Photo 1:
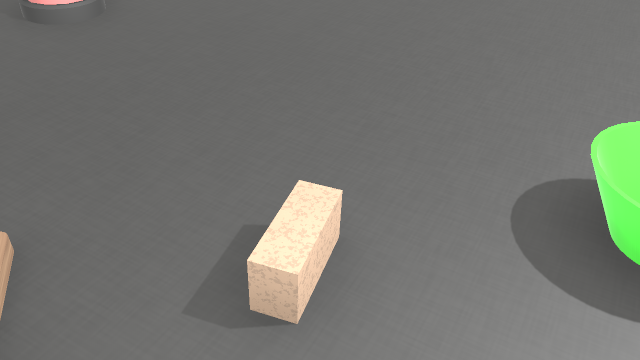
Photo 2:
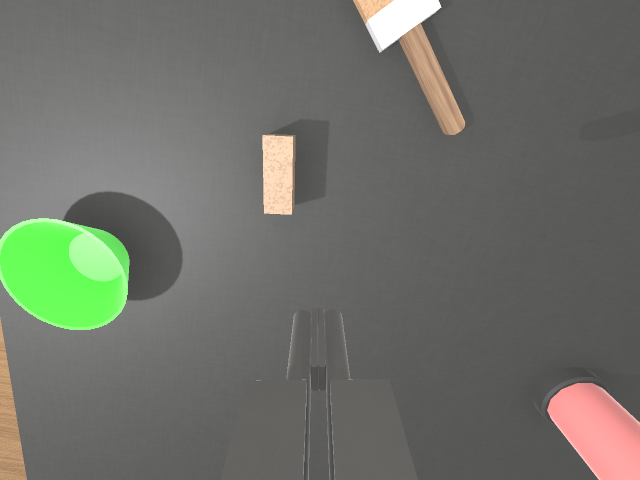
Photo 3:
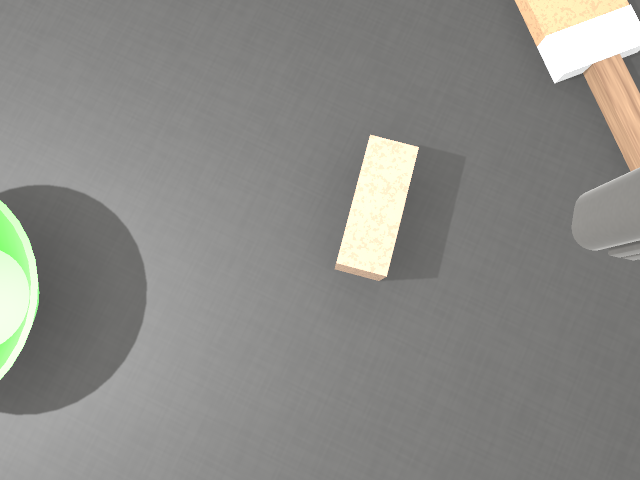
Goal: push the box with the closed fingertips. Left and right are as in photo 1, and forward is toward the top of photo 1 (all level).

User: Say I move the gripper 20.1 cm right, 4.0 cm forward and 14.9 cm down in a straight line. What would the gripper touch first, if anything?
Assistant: Nothing
